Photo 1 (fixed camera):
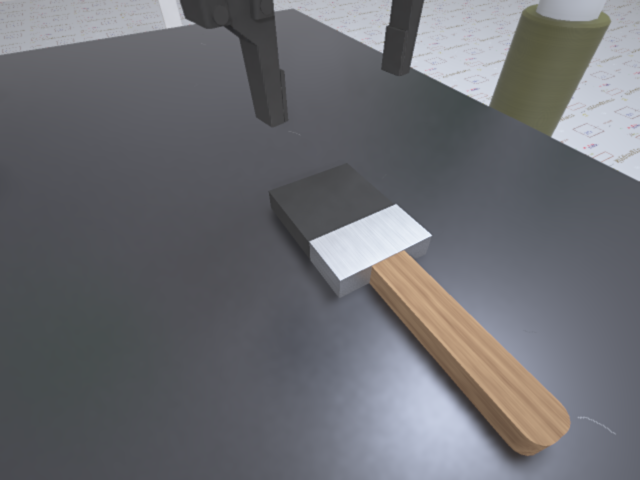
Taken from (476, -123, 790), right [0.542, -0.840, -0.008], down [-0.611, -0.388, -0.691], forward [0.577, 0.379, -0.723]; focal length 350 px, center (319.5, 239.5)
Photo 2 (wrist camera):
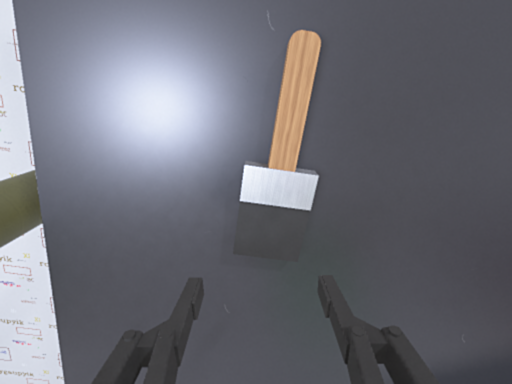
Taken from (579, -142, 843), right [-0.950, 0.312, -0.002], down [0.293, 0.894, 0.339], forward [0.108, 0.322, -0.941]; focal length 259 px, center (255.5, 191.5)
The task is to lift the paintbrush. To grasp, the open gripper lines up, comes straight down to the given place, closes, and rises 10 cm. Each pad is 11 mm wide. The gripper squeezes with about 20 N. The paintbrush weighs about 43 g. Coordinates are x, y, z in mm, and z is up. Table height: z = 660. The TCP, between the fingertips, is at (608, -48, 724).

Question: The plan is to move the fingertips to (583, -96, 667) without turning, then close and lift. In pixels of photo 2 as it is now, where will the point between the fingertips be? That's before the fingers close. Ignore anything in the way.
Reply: (272, 167)

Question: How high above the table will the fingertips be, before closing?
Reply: 7 mm

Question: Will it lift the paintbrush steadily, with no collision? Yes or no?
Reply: Yes

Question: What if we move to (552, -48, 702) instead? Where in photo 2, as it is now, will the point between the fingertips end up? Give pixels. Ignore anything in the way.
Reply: (345, 238)

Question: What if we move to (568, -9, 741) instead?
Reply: (354, 345)

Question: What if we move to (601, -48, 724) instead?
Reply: (272, 281)

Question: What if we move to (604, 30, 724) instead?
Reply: (302, 375)
